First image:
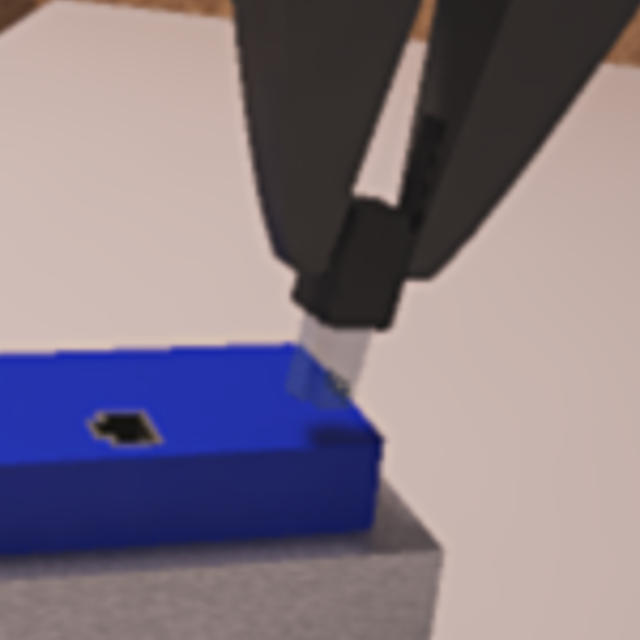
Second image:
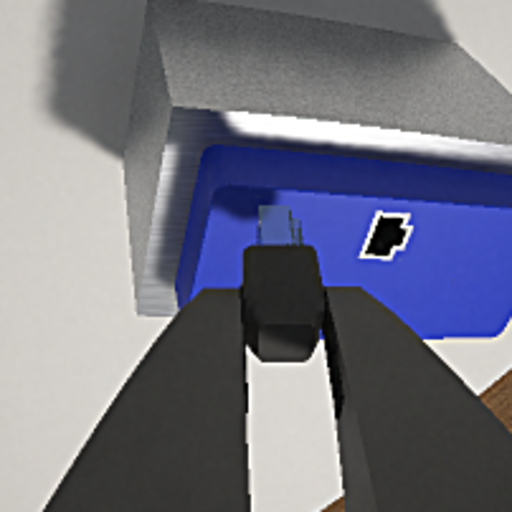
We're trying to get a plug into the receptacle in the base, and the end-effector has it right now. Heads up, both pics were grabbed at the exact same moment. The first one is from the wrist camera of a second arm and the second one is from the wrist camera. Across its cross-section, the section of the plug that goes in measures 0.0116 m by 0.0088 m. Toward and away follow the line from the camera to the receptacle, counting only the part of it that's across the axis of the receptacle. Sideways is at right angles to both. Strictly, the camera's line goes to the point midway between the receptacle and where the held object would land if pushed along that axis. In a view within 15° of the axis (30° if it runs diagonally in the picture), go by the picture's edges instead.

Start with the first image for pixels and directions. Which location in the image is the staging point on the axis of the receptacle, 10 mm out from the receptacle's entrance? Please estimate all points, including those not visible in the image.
(132, 375)
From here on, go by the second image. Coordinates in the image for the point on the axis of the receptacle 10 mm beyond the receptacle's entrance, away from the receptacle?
(398, 262)
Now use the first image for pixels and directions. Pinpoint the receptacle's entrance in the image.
(128, 428)
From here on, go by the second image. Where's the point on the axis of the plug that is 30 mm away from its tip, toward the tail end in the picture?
(283, 324)
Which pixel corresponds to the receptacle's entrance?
(384, 236)
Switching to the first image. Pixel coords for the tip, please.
(318, 396)
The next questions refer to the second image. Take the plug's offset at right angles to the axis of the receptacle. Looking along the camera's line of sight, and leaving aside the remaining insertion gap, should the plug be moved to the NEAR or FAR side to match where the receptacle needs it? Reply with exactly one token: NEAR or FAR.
FAR
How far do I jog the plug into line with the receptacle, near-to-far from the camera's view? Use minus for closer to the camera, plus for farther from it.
+23.8 mm
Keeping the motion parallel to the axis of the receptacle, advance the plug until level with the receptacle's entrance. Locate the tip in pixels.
(266, 207)
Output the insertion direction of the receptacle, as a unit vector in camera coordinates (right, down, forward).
[-0.15, -0.59, 0.79]
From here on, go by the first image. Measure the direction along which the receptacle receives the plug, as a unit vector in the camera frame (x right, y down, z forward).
[-0.07, 0.88, 0.47]
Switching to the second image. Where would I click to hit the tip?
(273, 227)
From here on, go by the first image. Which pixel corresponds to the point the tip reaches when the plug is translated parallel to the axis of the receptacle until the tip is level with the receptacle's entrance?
(313, 434)
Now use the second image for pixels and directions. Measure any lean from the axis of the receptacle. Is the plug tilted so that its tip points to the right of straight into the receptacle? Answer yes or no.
yes
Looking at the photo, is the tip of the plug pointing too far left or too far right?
It's pointing too far right.
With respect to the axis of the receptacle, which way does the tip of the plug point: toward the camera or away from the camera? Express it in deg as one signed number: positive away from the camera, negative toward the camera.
5
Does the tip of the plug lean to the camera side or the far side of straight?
It leans to the far side, by 5°.
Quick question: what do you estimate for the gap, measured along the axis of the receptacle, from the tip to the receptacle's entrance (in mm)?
7.2 mm
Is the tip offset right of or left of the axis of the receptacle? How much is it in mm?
left, 22.3 mm
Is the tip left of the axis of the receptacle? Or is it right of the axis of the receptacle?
left
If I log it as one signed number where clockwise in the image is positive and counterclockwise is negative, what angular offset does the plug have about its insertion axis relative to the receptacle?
-11°
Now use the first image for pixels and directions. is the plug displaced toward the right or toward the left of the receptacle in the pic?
toward the right
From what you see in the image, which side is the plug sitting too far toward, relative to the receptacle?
The right
